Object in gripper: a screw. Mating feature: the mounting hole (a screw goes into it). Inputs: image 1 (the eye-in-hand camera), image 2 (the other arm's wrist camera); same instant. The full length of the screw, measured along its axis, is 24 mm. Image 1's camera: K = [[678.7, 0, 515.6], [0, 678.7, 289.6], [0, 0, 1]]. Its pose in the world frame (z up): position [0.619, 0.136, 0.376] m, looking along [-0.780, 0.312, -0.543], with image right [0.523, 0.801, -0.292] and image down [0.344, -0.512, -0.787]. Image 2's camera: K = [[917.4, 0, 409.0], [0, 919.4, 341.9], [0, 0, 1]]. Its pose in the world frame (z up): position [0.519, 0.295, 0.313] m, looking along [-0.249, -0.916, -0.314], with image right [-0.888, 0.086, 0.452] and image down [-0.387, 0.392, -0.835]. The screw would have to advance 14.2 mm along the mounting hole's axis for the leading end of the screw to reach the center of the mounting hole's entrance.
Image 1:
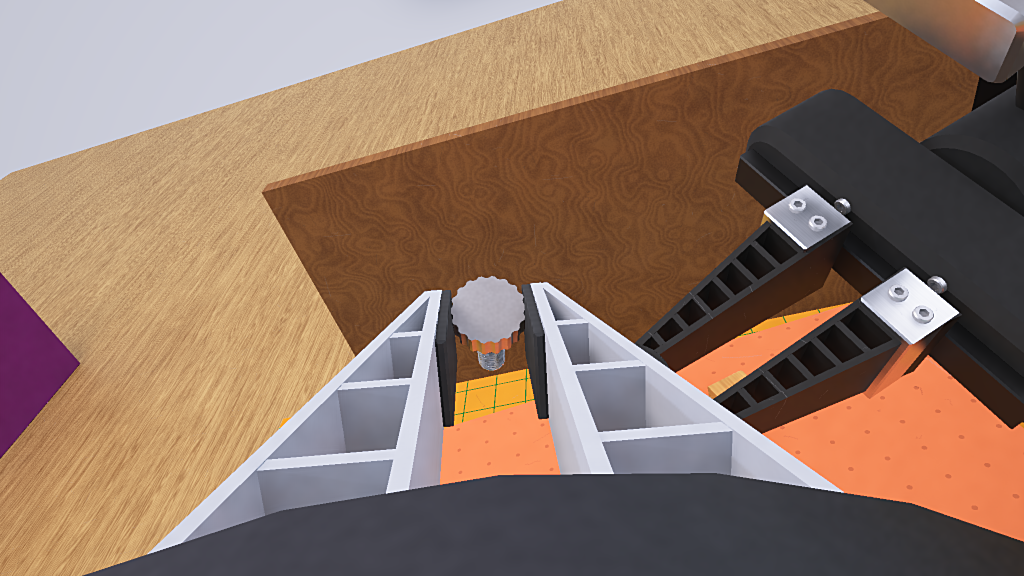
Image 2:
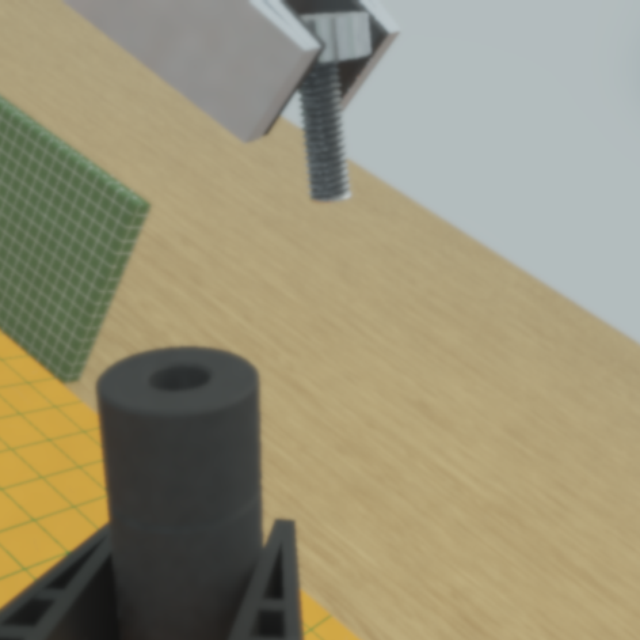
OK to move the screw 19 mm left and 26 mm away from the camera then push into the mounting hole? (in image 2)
No. That move goes the wrong way. Swing the screw's rear end 6° right, pivoting on its tip. Shift the screw 19 mm left and 26 mm toward the camera. Then guide it straight in.
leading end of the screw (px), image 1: (491, 358)
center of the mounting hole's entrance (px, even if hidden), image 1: (632, 376)
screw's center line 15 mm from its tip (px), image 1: (489, 328)
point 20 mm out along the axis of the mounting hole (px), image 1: (641, 331)
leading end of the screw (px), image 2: (330, 198)
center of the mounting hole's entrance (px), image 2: (178, 376)
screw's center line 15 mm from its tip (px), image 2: (318, 86)
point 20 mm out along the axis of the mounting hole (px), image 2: (168, 205)
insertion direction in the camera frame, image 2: [-0.04, 0.92, 0.39]
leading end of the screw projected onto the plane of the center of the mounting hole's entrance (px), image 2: (329, 295)
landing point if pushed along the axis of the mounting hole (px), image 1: (496, 388)
